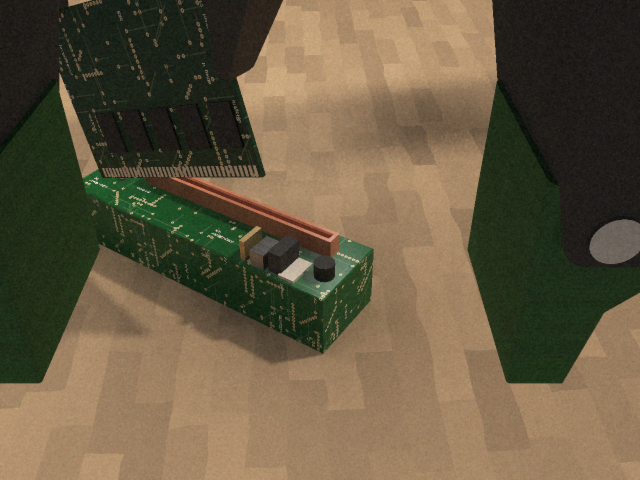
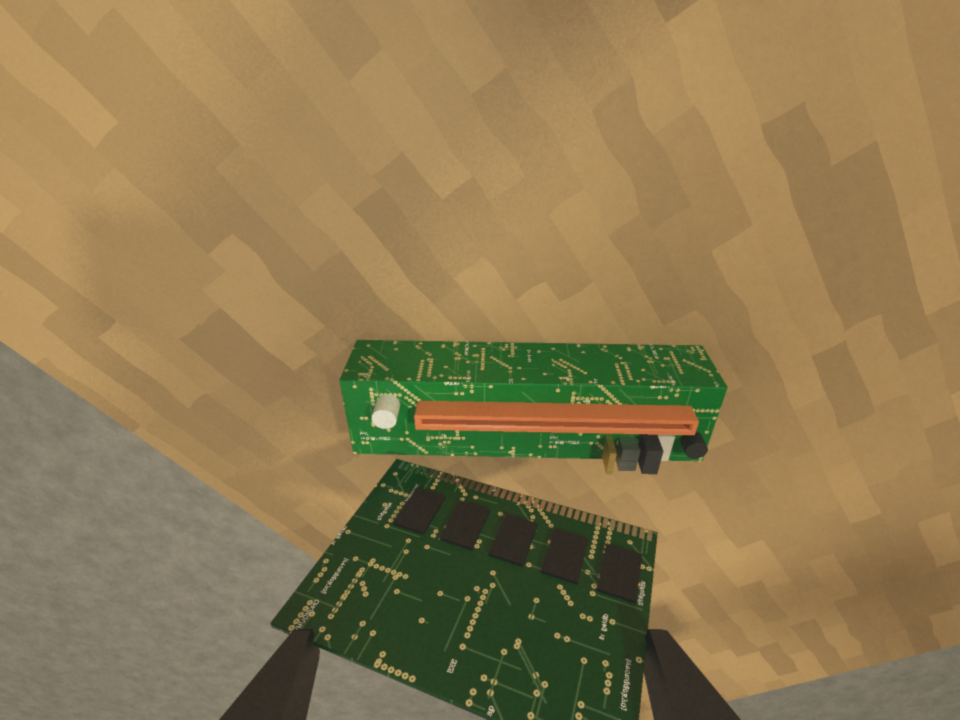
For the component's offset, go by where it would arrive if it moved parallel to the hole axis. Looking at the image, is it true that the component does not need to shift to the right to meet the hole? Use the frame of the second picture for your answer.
No

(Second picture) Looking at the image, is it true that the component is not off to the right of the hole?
Yes

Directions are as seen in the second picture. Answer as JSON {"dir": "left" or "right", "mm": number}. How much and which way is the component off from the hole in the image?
{"dir": "left", "mm": 13.1}

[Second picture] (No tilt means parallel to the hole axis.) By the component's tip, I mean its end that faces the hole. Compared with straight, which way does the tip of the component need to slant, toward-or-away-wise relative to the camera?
Toward the camera

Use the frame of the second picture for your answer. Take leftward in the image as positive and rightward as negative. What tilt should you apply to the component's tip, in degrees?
18.5°

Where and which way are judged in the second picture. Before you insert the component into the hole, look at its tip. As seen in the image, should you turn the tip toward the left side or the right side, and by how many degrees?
The left side, 18.5 degrees

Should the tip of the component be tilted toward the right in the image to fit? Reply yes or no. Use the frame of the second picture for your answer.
no

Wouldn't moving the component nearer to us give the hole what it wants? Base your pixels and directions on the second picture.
Yes
